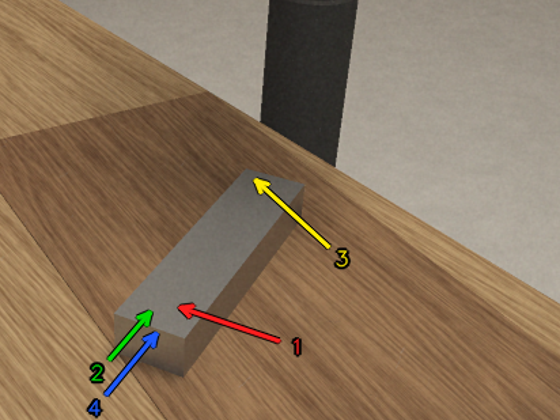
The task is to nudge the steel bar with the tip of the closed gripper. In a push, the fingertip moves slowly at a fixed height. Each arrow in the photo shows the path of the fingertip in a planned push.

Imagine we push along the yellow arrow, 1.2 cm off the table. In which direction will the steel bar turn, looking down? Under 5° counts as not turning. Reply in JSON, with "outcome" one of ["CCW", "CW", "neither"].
{"outcome": "CCW"}
